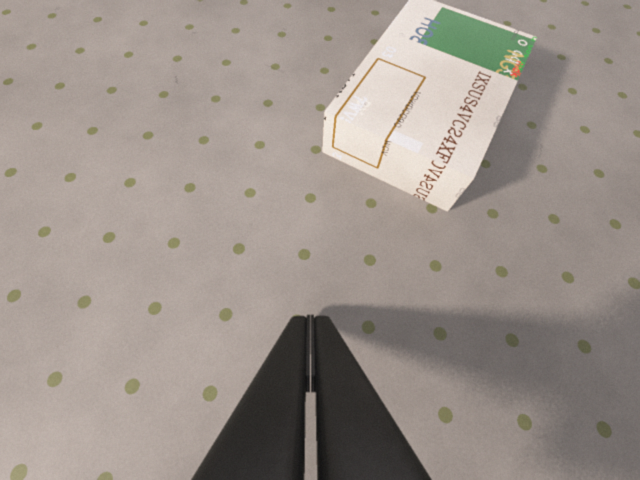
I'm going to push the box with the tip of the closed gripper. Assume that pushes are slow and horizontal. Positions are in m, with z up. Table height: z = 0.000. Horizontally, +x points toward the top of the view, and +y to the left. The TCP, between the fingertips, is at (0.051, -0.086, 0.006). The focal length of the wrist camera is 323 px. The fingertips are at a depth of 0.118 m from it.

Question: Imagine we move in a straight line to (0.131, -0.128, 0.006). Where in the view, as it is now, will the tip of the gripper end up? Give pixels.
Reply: (401, 149)

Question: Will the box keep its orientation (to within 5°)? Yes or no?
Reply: Yes

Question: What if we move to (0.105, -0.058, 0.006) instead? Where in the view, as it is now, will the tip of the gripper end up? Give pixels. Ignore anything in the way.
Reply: (247, 193)

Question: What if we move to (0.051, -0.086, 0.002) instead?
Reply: (310, 323)

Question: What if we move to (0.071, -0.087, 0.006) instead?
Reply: (313, 269)
